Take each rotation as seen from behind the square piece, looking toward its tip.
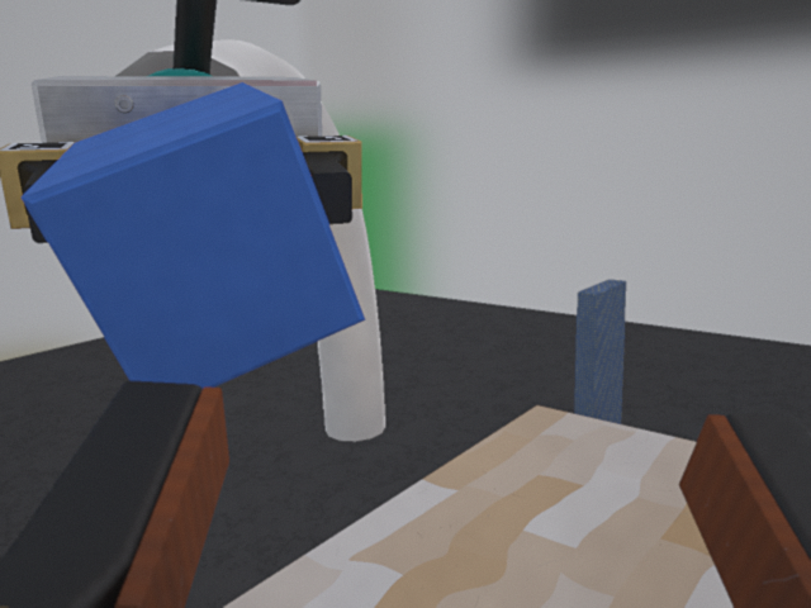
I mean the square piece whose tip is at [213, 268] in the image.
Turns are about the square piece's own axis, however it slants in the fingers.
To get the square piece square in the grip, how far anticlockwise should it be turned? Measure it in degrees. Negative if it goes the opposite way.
19
